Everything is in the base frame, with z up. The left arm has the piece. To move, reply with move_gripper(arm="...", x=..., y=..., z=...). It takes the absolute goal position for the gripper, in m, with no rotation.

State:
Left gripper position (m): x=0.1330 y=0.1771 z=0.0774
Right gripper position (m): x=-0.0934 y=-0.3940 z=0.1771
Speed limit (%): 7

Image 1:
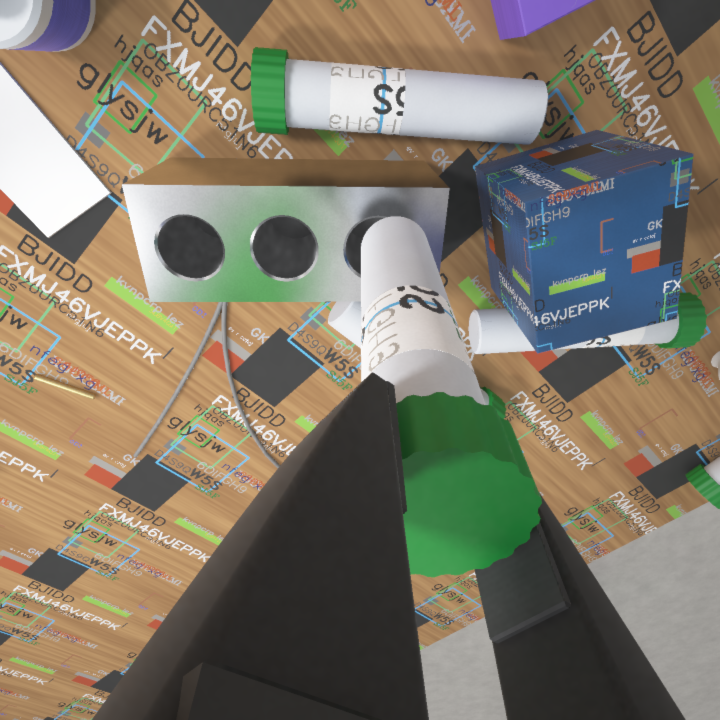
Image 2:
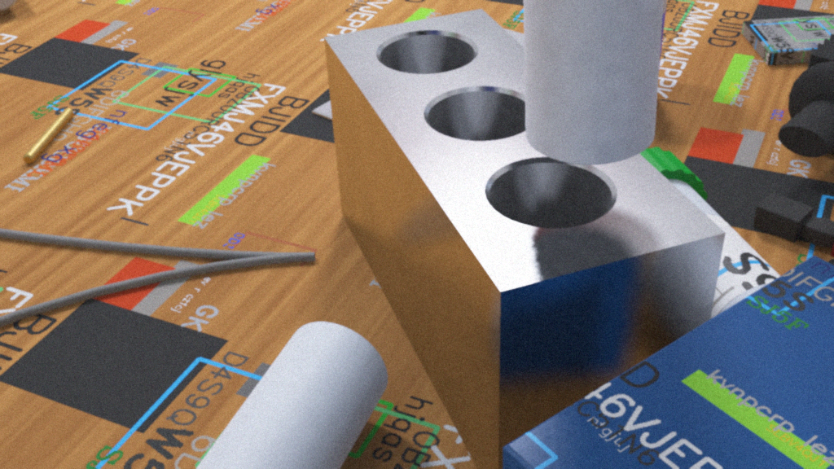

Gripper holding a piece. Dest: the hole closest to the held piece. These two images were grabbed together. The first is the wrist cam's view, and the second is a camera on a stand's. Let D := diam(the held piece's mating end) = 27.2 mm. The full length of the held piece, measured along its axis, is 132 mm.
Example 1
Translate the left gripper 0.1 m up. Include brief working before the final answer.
Now at x=0.1330 y=0.1771 z=0.0774
Move by x=0.0000 y=0.0000 z=0.1000
x: 0.1330 + 0.0000 = 0.1330
y: 0.1771 + 0.0000 = 0.1771
z: 0.0774 + 0.1000 = 0.1774
Answer: move_gripper(arm="left", x=0.1330, y=0.1771, z=0.1774)
